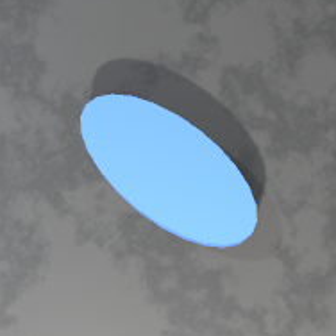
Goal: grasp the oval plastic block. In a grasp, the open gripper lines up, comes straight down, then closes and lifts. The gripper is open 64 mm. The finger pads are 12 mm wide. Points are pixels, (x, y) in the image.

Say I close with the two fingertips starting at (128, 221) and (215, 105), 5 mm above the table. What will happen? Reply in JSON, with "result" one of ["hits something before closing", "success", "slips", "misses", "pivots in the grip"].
{"result": "success"}
